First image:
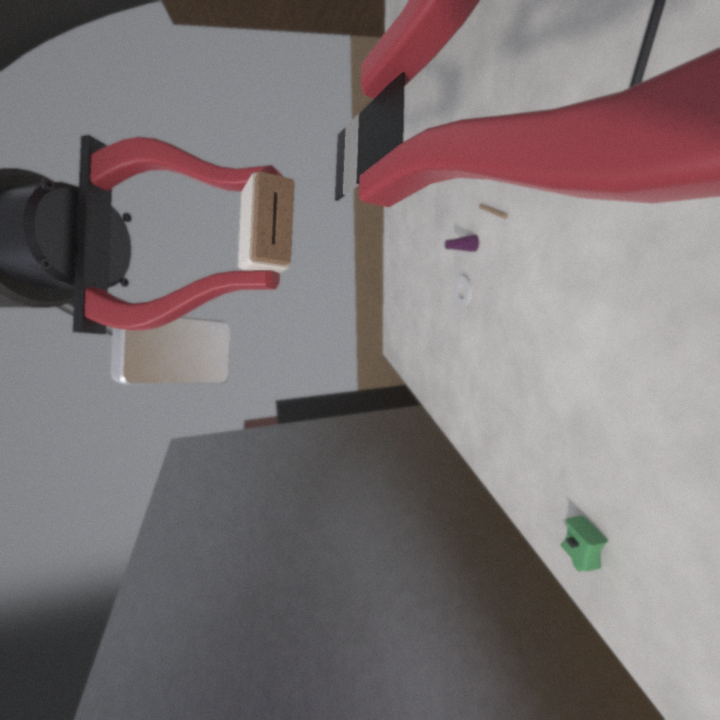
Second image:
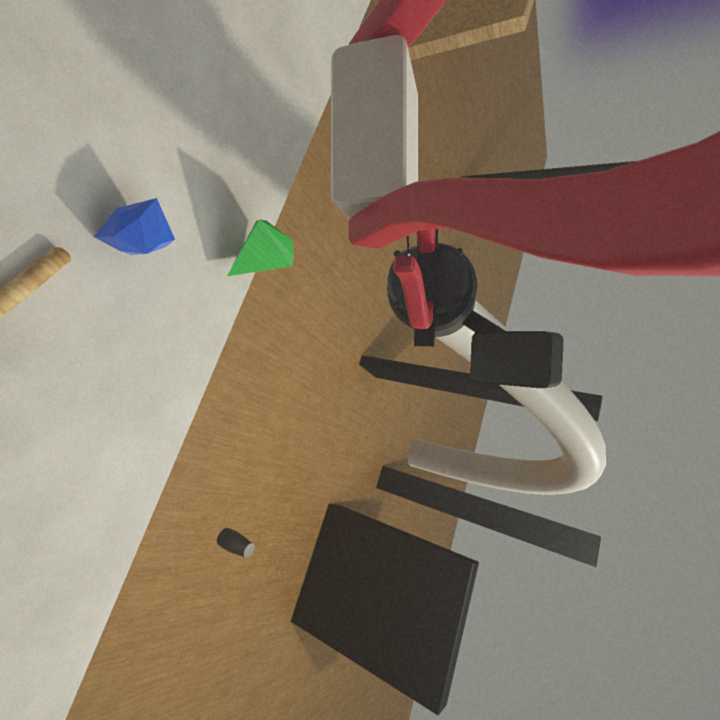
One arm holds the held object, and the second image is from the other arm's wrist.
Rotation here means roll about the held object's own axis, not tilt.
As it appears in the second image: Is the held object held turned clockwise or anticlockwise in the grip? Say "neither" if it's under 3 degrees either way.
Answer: anticlockwise
